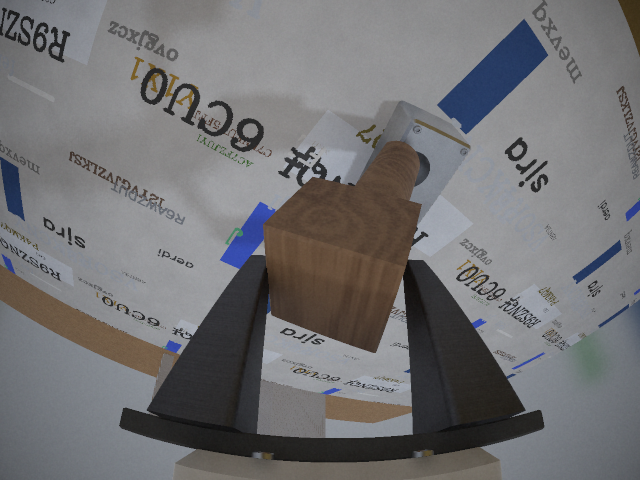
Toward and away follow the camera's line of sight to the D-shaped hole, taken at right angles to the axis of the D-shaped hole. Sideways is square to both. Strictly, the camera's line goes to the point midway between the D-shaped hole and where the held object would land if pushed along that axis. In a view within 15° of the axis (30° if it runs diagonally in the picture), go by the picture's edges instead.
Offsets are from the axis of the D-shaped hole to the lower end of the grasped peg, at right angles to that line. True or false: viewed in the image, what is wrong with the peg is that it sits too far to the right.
False
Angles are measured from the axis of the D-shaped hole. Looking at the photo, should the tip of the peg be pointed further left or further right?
It should be pointed further left.
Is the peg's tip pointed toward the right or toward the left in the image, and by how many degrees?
Toward the right, 16°
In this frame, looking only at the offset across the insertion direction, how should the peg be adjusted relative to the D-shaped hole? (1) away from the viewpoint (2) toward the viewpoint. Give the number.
1
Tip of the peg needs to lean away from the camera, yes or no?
No
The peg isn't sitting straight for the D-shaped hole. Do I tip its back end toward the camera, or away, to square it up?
Away
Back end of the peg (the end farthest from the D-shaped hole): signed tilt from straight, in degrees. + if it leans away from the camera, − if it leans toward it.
-18°
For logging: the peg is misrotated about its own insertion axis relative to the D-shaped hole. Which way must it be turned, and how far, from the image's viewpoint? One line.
clockwise 18 degrees
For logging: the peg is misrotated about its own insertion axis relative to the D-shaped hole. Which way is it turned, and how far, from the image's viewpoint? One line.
counterclockwise 18 degrees
